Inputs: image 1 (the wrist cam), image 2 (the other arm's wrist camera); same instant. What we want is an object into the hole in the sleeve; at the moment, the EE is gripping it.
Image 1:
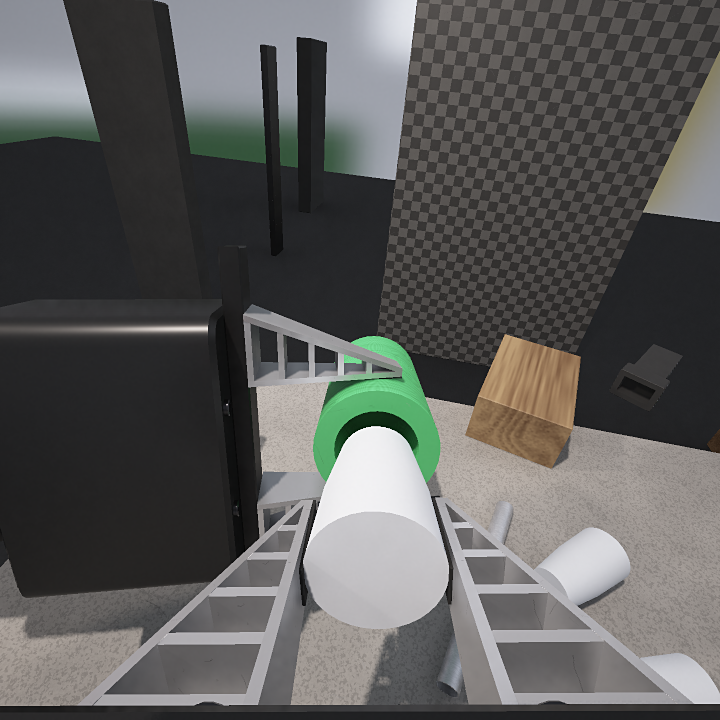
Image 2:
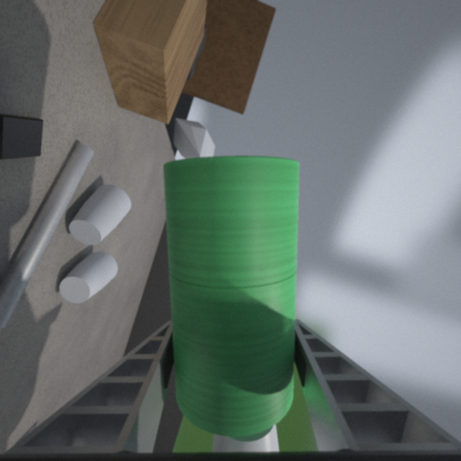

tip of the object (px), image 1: (376, 459)
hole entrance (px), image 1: (376, 450)
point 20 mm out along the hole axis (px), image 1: (378, 486)
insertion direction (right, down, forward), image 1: [0.02, -0.30, 0.95]
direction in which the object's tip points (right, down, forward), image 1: [0.05, -0.30, 0.95]
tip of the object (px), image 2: (245, 415)
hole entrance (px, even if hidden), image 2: (234, 384)
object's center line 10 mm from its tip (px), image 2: (245, 439)
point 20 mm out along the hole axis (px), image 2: (235, 433)
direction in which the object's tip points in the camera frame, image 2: [-0.01, -0.99, -0.14]
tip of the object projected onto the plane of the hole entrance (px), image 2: (245, 384)
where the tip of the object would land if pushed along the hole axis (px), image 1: (375, 439)
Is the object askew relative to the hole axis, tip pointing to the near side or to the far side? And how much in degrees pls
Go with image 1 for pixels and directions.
0 deg
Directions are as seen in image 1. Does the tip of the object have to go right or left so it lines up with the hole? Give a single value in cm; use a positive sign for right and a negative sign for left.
0.0
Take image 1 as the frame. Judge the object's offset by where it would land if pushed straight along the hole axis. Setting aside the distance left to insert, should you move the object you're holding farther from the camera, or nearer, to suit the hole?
Farther
